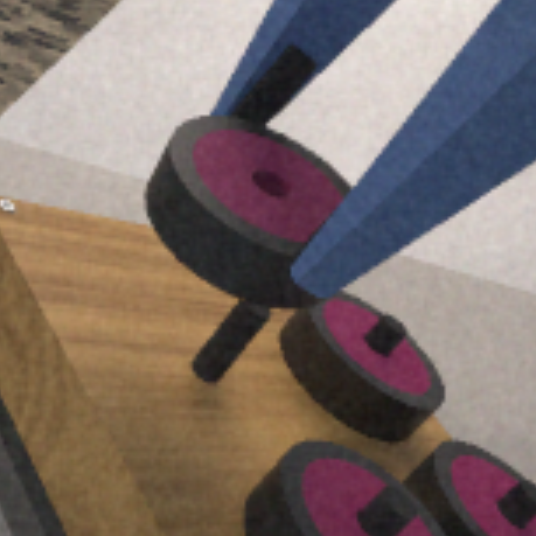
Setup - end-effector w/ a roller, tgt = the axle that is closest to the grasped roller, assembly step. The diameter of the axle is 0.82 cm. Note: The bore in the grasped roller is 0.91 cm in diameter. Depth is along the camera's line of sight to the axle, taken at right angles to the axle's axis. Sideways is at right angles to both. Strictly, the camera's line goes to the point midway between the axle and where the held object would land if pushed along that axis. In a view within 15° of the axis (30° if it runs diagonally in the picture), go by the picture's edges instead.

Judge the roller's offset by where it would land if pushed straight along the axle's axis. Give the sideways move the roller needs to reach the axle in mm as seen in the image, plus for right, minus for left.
+12 mm
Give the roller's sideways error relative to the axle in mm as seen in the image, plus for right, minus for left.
-12 mm
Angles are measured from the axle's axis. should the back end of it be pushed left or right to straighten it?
right
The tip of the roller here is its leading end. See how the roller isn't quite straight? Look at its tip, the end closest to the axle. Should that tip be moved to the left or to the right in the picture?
Left
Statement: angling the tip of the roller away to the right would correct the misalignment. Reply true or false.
false
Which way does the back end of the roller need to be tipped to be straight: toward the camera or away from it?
The back end needs to be tipped away from the camera.
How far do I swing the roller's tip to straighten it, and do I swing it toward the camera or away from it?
10.6°, toward the camera
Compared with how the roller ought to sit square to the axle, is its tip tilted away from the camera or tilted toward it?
Away from the camera
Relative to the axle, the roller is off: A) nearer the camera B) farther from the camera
A
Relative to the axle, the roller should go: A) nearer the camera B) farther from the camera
B
